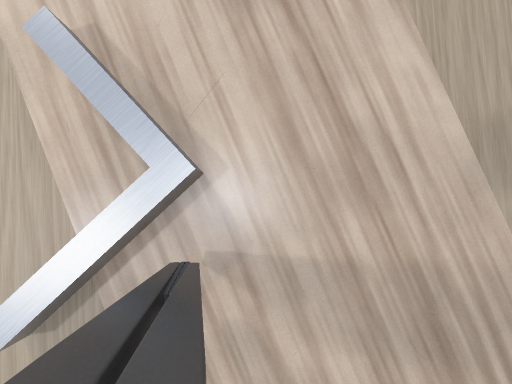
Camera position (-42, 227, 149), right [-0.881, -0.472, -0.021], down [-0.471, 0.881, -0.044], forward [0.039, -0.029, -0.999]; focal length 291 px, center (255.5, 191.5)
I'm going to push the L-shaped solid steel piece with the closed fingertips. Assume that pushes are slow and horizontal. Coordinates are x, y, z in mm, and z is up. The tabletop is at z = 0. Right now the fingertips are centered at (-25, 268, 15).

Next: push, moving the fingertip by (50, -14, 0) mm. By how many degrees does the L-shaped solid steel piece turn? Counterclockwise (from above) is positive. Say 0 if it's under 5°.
0

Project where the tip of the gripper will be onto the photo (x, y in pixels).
(106, 189)

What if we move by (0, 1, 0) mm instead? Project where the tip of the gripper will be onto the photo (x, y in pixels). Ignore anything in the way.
(185, 268)

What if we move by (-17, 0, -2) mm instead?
(218, 283)
